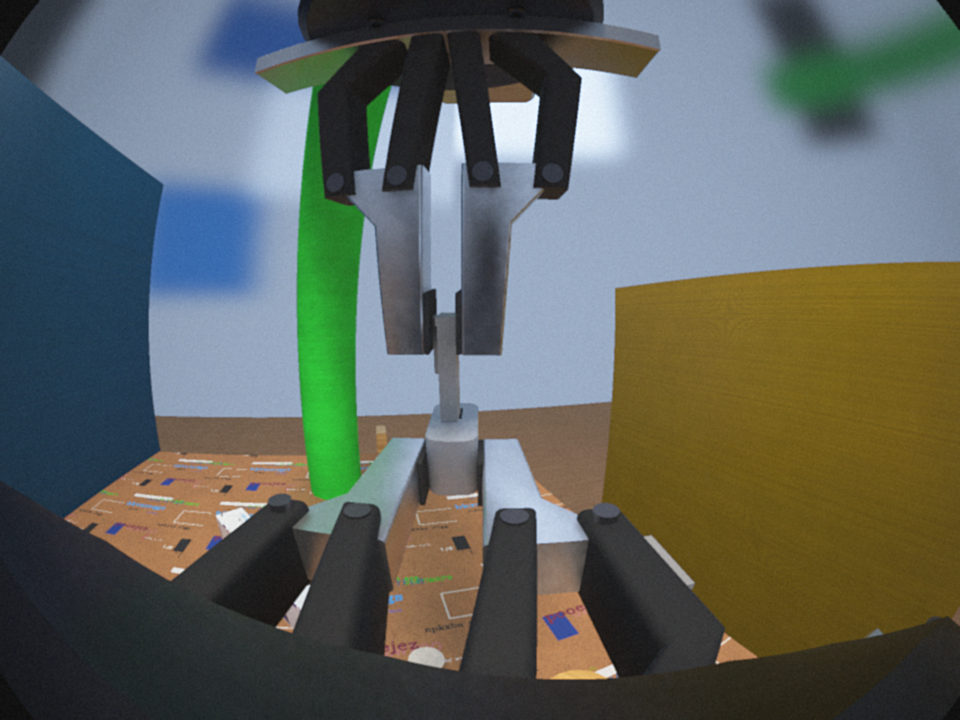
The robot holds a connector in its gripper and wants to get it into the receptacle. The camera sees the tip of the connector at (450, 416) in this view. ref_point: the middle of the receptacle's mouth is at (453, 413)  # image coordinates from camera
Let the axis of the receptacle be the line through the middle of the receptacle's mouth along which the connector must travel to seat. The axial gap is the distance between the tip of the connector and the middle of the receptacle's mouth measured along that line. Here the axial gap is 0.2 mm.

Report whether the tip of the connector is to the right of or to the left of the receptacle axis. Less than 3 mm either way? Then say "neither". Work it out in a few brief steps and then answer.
Tip at (450, 416), receptacle at (453, 413)
Gap along the axis ≈ 0.2 mm
Pushed straight in, it lands at (450, 417)
Its miss has a component of 3.0 px left
Scale that way ≈ 3.68 px/mm
Offset = 3.0 / 3.68 = 0.8 mm
=> neither
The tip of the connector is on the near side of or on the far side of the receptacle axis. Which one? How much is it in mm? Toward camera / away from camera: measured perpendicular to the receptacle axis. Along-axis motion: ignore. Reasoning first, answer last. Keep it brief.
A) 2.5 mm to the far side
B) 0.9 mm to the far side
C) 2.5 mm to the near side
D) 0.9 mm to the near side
Tip at (450, 416), receptacle at (453, 413)
Gap along the axis ≈ 0.2 mm
Pushed straight in, it lands at (450, 417)
Its miss has a component of 3.8 px to the near side
Scale that way ≈ 1.52 px/mm
Offset = 3.8 / 1.52 = 2.5 mm
=> C
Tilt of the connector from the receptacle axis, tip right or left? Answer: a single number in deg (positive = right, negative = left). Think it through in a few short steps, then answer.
Tip at (450, 416)
20 mm back along its center line: (448, 343)
If it were straight, that would be at (448, 343)
The difference has a component of 0.0 px right
At about 3.98 px/mm, that's 0.0 / 3.98 = 0.0 mm
Its rear end leans asin(0.0 / 20) = 0° that way
=> 0
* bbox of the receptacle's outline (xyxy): [443, 407, 463, 419]
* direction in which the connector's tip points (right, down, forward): [0.00, 0.96, 0.28]
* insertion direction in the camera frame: [0.00, 0.96, 0.28]
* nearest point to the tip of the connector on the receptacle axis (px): (453, 412)
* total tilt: 0 degrees
